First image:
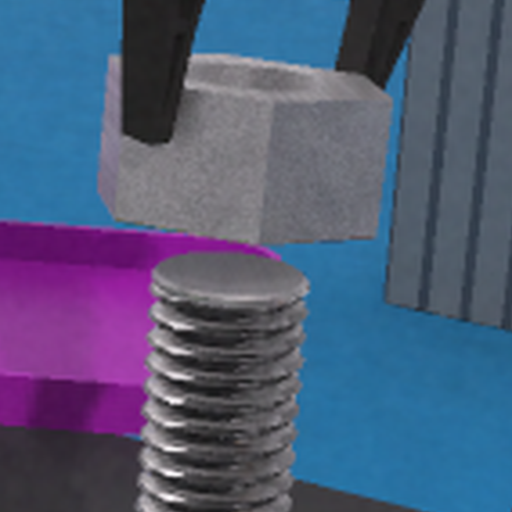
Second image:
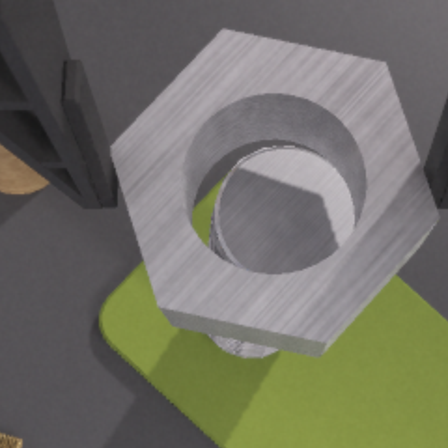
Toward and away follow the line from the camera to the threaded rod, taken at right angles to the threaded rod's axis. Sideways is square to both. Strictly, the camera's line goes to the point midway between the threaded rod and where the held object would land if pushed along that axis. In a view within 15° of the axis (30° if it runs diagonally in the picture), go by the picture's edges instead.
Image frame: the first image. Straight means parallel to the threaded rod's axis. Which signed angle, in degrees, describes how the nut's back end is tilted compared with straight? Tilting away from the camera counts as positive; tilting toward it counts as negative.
+5.1°
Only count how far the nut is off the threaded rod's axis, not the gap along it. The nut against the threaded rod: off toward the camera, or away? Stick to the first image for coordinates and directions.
away
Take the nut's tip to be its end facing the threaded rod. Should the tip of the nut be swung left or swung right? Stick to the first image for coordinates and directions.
It should be swung right.
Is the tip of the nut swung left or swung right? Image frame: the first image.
It's swung left.
